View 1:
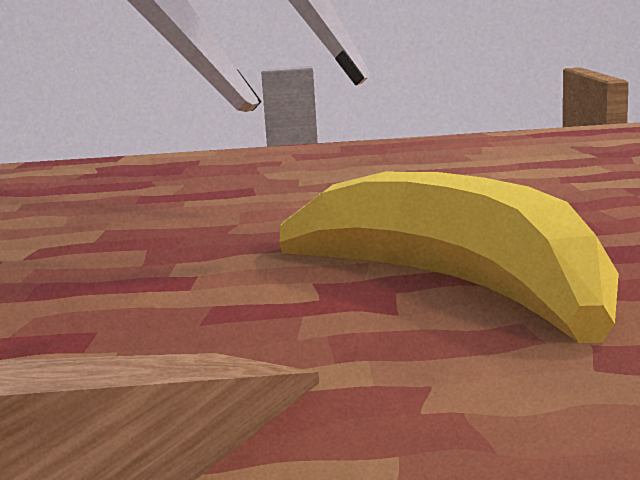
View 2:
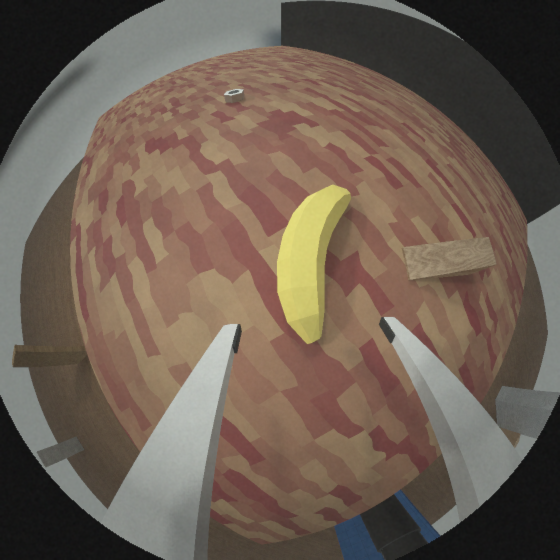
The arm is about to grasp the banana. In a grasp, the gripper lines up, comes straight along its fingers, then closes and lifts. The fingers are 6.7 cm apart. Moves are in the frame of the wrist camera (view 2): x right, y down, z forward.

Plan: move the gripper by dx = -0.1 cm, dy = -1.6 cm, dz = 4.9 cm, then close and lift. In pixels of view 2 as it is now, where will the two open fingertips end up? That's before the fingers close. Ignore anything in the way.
(254, 287) and (346, 285)

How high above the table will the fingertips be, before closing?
1.4 cm

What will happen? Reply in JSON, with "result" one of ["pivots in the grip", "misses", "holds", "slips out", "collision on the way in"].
{"result": "holds"}

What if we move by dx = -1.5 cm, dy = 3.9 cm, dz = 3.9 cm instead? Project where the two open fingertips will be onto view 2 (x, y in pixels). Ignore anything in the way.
(234, 364) and (328, 362)

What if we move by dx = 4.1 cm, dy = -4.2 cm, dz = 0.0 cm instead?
(331, 235) and (434, 242)
